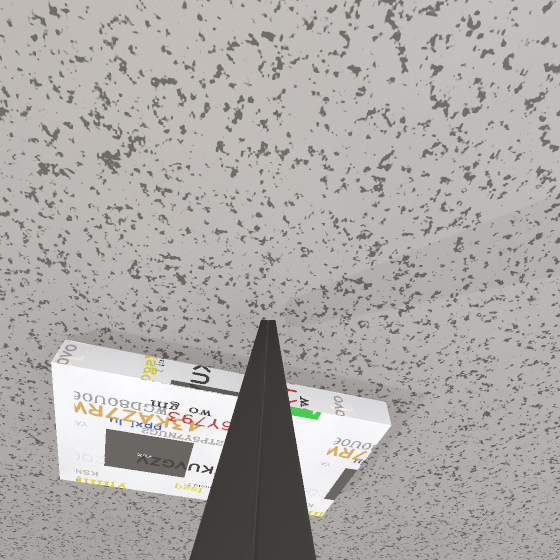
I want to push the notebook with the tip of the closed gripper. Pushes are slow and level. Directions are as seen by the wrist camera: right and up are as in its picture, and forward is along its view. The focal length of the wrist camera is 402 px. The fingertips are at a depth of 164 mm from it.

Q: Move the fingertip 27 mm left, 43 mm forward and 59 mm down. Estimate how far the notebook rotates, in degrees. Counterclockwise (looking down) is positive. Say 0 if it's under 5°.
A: 0

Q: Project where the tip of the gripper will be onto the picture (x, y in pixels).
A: (219, 433)

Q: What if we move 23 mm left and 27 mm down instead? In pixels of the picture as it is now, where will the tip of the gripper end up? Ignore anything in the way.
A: (212, 397)
